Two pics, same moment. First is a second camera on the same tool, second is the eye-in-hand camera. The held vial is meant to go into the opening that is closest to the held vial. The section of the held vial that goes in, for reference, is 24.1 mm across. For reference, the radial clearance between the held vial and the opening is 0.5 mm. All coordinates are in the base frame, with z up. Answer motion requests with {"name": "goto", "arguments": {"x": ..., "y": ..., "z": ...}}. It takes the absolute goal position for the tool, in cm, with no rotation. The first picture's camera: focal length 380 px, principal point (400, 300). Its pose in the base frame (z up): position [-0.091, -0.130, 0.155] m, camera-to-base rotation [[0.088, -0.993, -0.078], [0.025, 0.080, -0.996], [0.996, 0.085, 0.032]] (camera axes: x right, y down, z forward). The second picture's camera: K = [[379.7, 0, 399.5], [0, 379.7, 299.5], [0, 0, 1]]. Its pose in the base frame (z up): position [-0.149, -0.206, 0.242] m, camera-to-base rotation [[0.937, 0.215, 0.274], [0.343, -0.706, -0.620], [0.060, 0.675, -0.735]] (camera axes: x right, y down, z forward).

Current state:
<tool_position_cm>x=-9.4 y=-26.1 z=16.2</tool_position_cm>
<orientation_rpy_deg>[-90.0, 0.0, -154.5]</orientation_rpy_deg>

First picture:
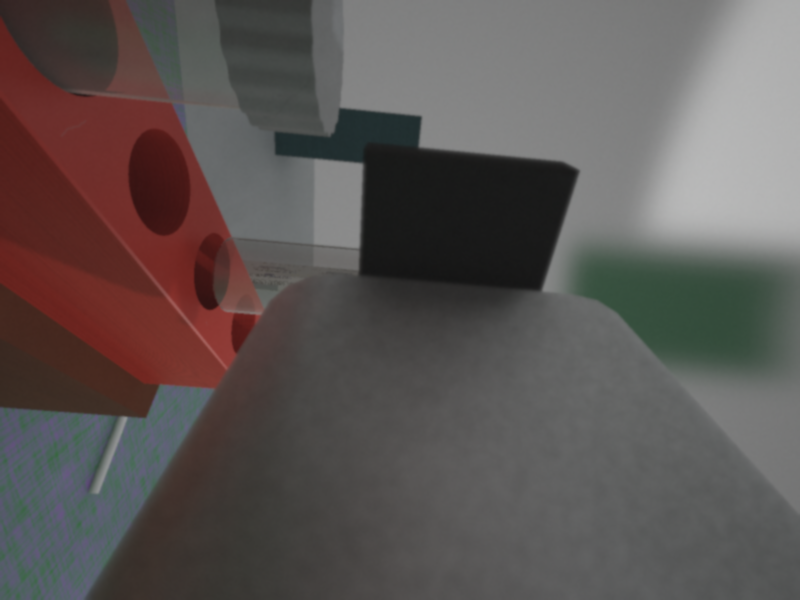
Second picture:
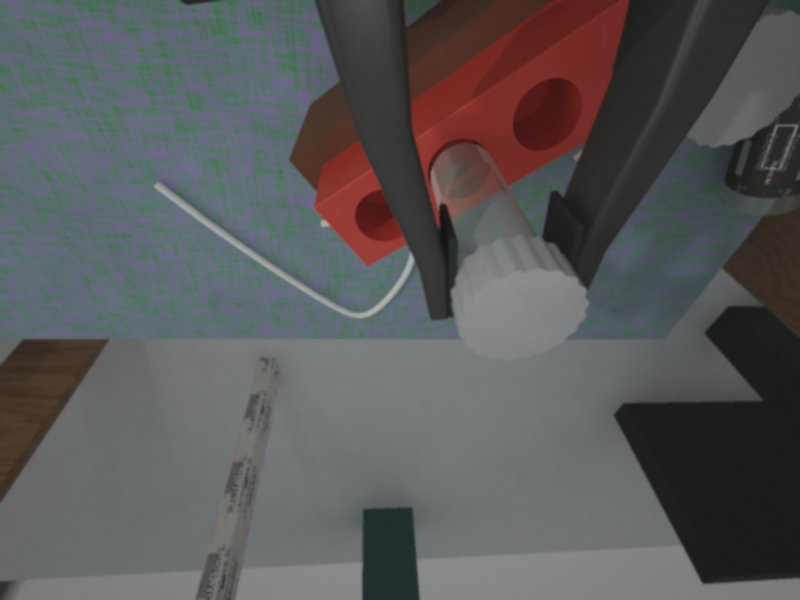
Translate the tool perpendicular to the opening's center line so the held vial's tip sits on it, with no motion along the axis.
{"name": "goto", "arguments": {"x": -9.4, "y": -26.2, "z": 16.2}}
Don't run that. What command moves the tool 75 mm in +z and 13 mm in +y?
{"name": "goto", "arguments": {"x": -9.4, "y": -24.8, "z": 23.7}}
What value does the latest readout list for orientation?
[-90.0, 0.0, -154.5]
